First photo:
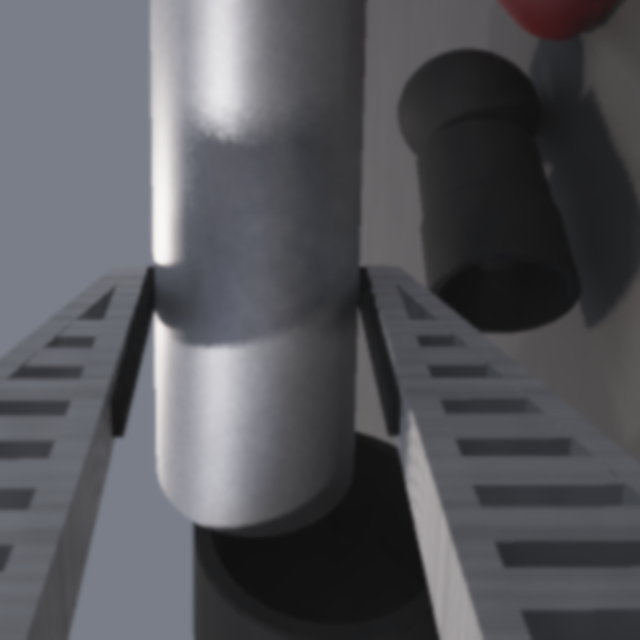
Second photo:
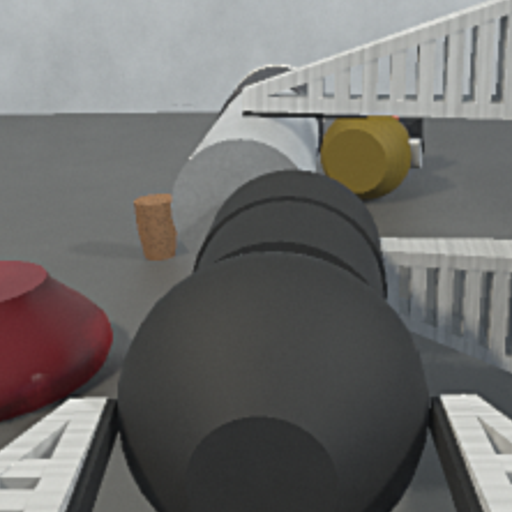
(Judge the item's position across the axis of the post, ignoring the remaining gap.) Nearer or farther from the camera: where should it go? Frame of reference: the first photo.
farther
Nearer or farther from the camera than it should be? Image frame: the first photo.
nearer
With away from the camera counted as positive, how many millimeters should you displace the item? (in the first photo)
9 mm
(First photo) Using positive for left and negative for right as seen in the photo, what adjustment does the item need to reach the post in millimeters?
+9 mm
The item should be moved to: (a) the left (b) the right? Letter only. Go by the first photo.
a
